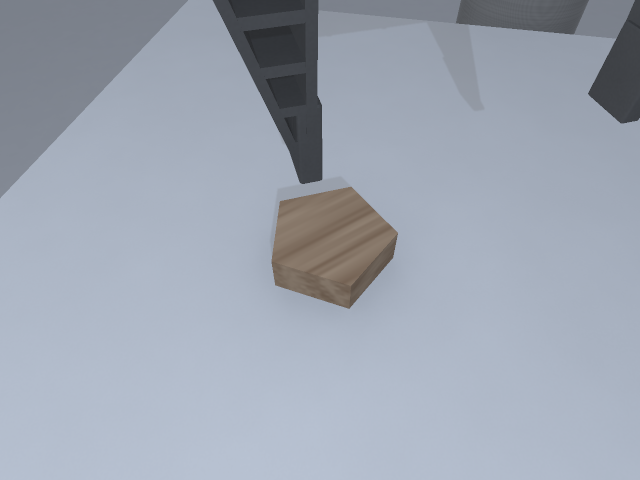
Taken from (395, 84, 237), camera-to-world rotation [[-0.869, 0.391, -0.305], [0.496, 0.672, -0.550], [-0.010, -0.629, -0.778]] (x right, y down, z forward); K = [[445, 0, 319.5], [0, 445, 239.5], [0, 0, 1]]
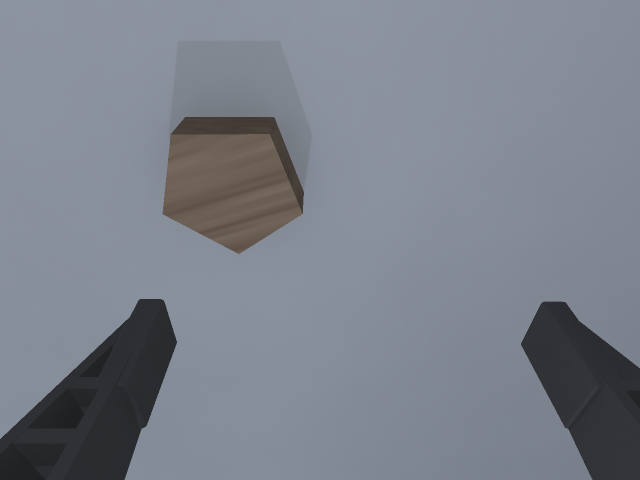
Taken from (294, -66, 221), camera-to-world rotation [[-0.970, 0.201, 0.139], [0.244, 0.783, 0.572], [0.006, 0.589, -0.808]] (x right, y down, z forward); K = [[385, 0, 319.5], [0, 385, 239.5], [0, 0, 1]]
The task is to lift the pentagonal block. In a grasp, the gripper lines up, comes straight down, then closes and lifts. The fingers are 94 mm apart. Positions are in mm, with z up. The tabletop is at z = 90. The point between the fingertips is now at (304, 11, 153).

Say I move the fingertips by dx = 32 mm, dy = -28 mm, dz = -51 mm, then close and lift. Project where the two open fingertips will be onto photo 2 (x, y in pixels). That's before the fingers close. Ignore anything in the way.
(91, 168) and (369, 171)

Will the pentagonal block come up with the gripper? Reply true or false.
true

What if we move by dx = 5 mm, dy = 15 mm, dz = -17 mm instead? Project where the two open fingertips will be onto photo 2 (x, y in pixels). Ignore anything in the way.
(195, 313) and (486, 315)

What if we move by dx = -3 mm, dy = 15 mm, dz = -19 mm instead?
(218, 305) and (509, 306)

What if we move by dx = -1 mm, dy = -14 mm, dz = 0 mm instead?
(146, 281) and (536, 284)

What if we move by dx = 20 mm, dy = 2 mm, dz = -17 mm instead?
(133, 294) and (438, 296)
